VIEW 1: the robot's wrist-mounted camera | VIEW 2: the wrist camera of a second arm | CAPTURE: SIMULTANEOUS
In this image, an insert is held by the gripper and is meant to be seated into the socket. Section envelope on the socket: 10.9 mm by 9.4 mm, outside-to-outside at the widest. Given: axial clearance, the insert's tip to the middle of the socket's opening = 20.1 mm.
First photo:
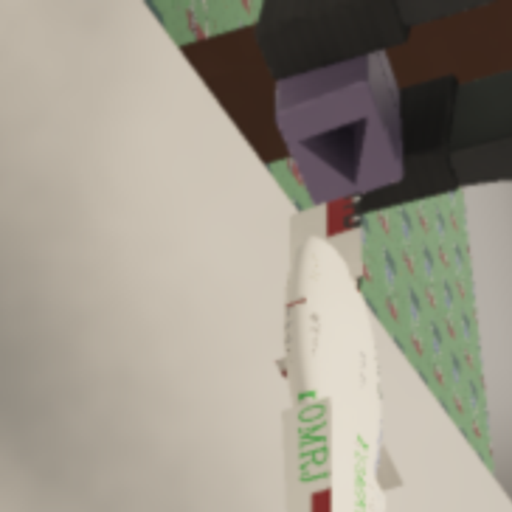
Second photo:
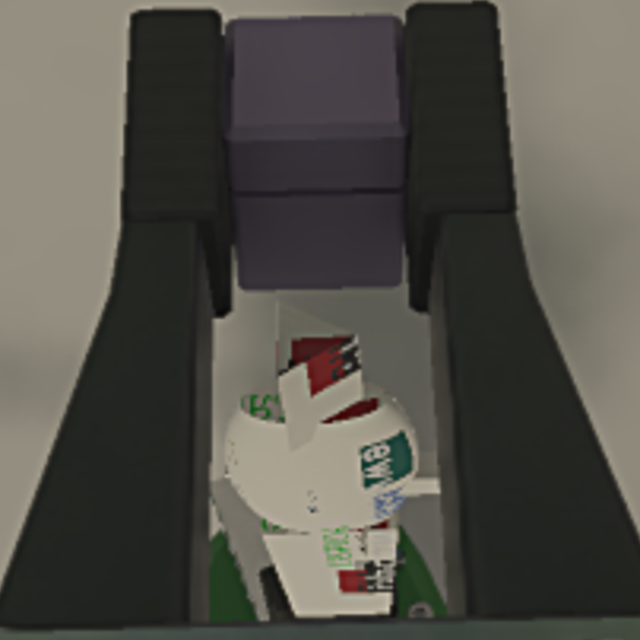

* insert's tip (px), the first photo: [333, 219]
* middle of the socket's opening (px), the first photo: [340, 148]
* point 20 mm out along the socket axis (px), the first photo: [341, 230]
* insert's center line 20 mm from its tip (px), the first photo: [333, 319]
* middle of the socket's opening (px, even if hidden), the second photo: [318, 231]
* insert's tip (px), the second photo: [304, 336]
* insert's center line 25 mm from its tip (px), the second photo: [319, 443]
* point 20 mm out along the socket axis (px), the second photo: [321, 339]
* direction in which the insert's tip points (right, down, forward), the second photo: [-0.07, -0.61, -0.79]
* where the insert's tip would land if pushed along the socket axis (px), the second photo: [299, 227]
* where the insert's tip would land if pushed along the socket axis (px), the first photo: [332, 137]

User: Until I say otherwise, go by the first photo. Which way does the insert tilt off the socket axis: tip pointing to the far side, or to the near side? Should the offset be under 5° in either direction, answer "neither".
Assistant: neither

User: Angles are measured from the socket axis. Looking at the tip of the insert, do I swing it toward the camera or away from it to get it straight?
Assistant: Away

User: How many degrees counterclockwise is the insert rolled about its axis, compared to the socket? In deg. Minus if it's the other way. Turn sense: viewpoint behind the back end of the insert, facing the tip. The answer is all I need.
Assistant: 0

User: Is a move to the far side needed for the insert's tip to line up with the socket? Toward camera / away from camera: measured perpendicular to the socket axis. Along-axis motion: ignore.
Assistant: yes

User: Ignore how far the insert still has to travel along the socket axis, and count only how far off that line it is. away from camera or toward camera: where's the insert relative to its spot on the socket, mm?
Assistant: toward camera, 1.6 mm

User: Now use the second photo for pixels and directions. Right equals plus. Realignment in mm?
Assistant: 1.9 mm

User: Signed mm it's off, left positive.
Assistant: 1.9 mm
